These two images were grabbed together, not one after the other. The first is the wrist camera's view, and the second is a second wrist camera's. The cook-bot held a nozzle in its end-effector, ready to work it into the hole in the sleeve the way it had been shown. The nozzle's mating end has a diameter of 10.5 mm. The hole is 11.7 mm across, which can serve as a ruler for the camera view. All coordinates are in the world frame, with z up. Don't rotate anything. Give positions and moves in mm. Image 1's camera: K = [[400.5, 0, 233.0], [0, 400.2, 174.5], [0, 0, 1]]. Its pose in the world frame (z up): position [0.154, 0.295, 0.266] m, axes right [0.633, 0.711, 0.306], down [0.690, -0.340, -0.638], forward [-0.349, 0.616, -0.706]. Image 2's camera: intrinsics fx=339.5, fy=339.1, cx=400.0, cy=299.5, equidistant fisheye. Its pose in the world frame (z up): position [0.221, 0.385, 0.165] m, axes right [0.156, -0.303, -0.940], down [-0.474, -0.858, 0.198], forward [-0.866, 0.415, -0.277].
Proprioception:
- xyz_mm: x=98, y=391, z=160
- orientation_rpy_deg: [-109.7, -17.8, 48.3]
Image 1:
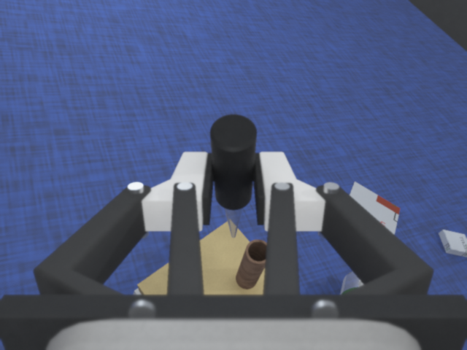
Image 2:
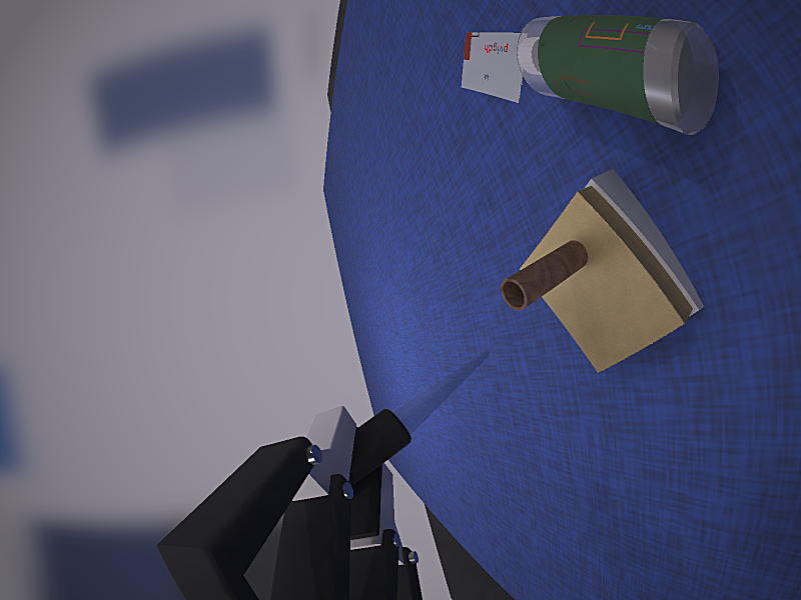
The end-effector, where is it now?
x=98, y=391, z=160
